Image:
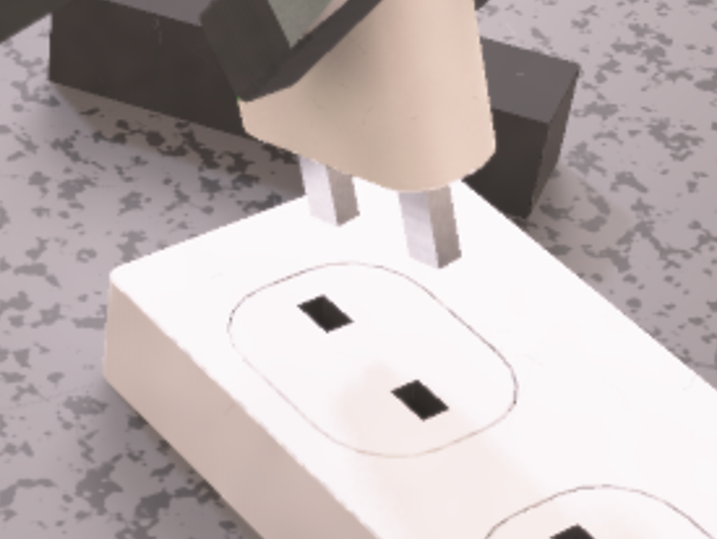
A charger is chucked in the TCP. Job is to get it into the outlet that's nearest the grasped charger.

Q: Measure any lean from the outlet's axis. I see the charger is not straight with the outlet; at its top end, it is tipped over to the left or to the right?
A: It is tipped to the left.

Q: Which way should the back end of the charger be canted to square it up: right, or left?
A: It should be canted right.

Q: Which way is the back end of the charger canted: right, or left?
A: It's canted left.

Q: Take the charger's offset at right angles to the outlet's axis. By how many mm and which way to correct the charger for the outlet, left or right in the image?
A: 1.1 mm right

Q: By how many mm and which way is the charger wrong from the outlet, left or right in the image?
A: 1.1 mm left

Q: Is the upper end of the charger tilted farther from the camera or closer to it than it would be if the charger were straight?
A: farther

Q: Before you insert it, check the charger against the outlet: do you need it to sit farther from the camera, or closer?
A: Closer
